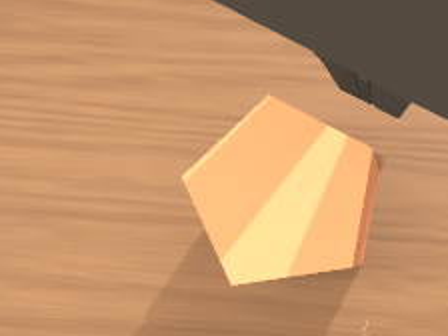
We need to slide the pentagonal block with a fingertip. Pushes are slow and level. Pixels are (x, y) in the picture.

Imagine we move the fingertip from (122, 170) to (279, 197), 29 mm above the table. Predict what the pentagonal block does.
It slides along with almost no turn.

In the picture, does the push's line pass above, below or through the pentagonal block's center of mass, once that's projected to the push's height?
Through it
